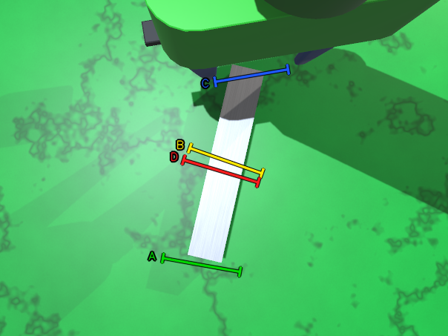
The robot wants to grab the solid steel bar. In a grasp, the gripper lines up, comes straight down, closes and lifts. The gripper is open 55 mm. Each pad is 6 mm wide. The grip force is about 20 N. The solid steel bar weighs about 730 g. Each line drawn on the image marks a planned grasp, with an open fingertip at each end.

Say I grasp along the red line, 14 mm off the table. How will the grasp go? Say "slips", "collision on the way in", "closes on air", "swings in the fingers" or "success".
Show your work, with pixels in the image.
Open fingertips: [183, 159] and [258, 182]
Way in: clear.
The fingers overlap it by 17 mm from their tips.
Width at the pads: 23 mm
Once gripped, the pads press on it head-on.
Weight: about 730 g
Center of mass: [225, 161], 7 mm horizontally from the middle of where it's gripped
The pads can hold that.
Answer: success
